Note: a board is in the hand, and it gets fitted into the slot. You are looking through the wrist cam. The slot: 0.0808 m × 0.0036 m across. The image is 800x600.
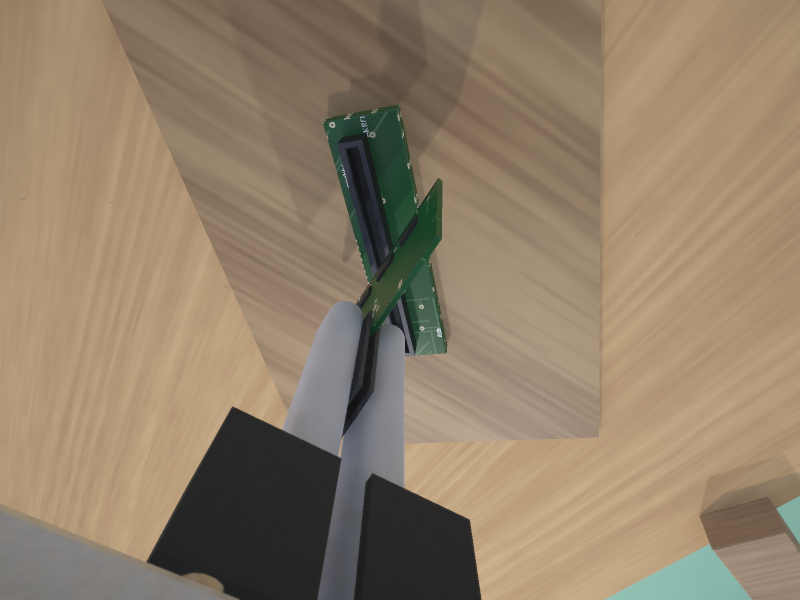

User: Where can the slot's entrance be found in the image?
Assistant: (380, 262)
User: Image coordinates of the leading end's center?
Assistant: (376, 275)
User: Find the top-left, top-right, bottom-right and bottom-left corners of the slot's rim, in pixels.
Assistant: (345, 149), (356, 147), (408, 351), (399, 352)
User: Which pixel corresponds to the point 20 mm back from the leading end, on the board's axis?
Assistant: (369, 306)
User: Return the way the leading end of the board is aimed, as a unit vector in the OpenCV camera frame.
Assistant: [0.07, -0.51, 0.86]
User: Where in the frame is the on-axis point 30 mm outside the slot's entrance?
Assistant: (364, 313)
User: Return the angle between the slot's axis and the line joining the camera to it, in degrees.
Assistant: 32°
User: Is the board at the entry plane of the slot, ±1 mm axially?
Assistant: no
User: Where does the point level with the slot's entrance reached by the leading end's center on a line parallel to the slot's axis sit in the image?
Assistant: (379, 266)
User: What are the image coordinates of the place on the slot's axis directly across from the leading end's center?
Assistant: (377, 271)
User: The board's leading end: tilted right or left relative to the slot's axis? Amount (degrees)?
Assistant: left, 2°
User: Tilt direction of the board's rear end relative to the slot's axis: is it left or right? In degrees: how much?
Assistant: right, 2°
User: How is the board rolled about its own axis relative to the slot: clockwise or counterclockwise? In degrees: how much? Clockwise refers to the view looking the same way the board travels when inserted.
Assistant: clockwise, 42°
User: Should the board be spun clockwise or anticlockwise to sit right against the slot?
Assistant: anticlockwise
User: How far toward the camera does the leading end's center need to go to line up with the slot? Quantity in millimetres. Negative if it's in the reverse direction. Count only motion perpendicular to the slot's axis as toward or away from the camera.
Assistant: 1.5
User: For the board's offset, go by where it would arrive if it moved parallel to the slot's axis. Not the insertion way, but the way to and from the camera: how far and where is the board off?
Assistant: 1.5 mm too far from the camera
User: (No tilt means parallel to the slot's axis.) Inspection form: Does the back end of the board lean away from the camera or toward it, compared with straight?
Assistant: The back end leans 5° toward the camera.
